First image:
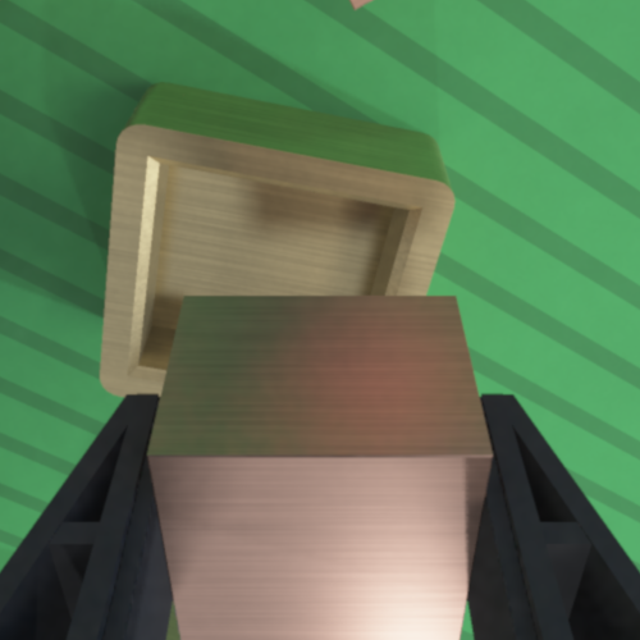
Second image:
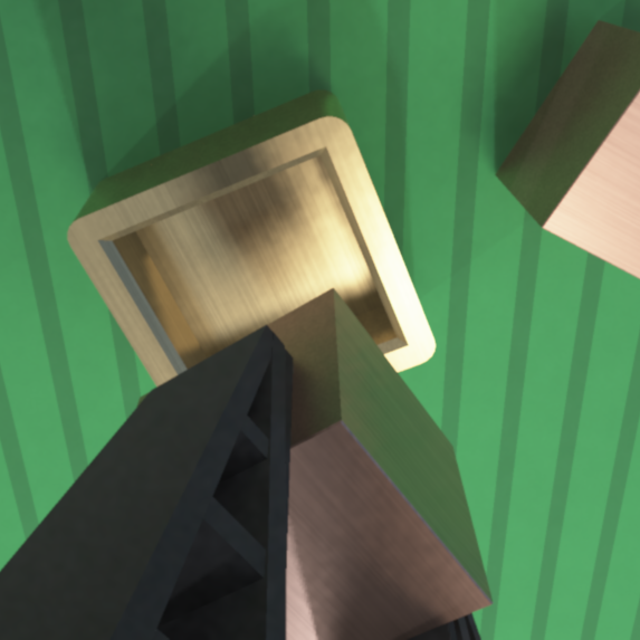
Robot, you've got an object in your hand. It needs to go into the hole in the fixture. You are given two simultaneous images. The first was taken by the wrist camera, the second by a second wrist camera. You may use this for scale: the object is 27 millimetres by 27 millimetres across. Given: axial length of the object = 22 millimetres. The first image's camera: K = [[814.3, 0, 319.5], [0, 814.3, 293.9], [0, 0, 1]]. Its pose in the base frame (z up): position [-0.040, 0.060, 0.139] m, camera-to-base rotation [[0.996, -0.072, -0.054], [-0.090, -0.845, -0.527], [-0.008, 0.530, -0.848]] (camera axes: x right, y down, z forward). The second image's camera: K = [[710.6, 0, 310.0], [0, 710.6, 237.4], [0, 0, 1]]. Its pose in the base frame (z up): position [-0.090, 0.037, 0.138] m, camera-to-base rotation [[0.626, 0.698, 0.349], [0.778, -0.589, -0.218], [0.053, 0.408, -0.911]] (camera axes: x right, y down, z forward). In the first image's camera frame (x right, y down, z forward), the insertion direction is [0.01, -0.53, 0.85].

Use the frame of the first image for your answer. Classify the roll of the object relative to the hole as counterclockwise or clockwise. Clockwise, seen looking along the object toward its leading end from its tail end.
Counterclockwise
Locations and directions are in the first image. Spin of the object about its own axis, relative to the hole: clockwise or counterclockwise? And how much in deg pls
Counterclockwise, 11°
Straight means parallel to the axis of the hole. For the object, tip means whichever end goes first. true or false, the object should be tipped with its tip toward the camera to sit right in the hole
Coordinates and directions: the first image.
false
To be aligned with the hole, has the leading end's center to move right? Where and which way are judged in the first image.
No
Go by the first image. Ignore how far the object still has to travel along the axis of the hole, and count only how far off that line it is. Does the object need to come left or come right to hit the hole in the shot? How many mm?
Left, 7.3 mm
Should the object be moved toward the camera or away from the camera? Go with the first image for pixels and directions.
away from the camera
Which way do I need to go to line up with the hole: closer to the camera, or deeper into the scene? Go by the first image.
Deeper into the scene.
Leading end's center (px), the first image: [320, 395]
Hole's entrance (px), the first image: [265, 297]
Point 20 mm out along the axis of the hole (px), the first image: [253, 393]
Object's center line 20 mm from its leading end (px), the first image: [320, 548]
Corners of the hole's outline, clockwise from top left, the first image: [157, 167], [410, 214], [354, 406], [136, 371]
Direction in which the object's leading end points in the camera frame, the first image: [0.00, -0.58, 0.81]
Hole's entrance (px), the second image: [260, 295]
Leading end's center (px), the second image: [299, 421]
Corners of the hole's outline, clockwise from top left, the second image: [110, 244], [320, 158], [398, 342], [209, 412]
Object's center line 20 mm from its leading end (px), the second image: [297, 564]
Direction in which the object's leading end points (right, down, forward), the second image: [0.00, -0.45, 0.89]
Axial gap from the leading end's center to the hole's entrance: 21.2 mm
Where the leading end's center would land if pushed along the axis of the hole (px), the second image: [293, 328]
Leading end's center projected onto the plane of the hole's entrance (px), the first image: [321, 293]
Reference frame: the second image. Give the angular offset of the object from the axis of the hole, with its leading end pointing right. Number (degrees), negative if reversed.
3
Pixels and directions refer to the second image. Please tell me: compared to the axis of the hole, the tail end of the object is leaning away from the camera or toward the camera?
Away
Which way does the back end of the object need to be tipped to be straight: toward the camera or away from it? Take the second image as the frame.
The back end needs to be tipped toward the camera.
